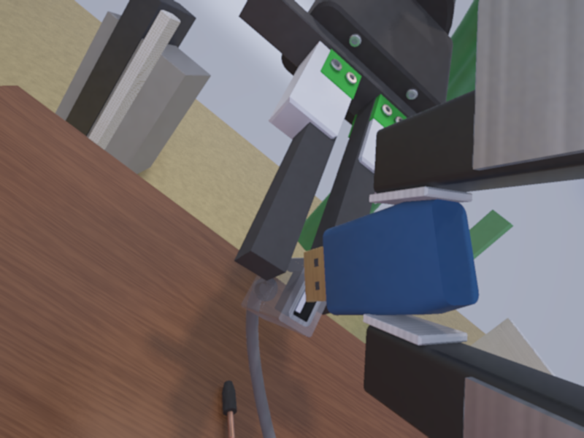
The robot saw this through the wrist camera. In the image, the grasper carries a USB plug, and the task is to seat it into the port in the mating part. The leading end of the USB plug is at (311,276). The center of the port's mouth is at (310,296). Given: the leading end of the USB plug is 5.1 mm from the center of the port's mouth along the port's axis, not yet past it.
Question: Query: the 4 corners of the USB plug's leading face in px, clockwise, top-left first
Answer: (303,251), (318,252), (320,301), (305,301)

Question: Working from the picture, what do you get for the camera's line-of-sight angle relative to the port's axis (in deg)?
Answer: 28

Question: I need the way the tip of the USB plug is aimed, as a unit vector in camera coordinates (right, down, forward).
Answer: [-0.48, 0.23, 0.85]

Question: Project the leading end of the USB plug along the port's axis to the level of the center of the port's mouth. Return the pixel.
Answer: (302,275)

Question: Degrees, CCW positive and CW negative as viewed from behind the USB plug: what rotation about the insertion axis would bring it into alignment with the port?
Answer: -28°

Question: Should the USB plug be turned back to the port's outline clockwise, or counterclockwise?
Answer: clockwise

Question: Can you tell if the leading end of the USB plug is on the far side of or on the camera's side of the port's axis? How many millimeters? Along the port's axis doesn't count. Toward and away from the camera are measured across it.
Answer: 2.9 mm to the camera's side

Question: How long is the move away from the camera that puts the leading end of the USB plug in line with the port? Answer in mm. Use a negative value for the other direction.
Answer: +2.9

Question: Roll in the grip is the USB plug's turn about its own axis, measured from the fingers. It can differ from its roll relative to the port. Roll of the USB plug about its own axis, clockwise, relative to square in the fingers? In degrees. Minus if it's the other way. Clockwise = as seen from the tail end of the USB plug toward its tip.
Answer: +1

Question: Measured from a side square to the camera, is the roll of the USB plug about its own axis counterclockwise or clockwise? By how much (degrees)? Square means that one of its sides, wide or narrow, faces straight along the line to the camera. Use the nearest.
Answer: 9° clockwise

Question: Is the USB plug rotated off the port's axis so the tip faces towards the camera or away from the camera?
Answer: towards

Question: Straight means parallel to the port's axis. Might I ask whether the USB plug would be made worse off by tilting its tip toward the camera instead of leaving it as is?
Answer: Yes

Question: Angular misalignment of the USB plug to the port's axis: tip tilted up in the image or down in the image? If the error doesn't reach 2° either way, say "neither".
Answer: down
